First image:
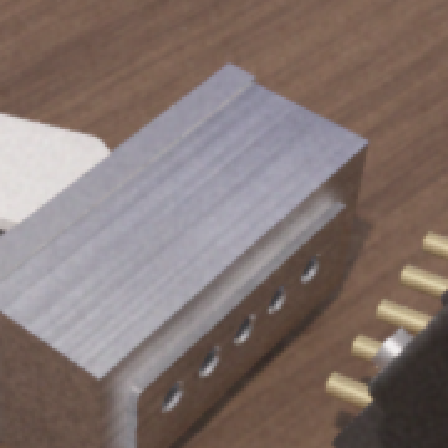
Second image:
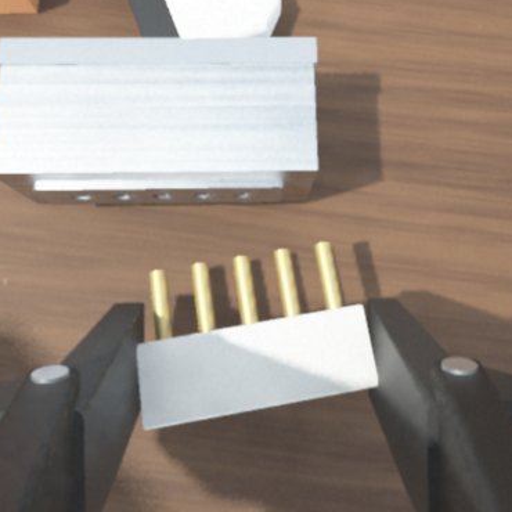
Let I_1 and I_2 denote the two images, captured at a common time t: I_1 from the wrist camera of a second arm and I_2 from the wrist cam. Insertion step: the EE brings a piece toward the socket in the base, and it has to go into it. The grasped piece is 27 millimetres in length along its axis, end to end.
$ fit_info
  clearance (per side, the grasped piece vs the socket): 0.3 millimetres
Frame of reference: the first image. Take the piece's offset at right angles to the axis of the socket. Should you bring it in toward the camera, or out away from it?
In toward the camera
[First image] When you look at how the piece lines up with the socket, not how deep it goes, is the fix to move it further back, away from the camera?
No
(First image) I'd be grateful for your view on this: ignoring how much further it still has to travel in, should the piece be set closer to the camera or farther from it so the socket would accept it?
closer
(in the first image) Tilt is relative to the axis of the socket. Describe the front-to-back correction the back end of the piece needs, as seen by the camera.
Leaning toward the camera
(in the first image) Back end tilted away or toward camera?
away
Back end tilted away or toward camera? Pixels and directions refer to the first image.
away
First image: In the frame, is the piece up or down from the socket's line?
It's up from the line in the frame.
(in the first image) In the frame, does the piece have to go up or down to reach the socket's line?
It has to go down in the frame.
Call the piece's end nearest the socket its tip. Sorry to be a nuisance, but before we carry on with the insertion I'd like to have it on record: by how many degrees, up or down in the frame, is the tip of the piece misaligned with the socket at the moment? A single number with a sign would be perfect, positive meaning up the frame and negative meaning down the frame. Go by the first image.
-9°
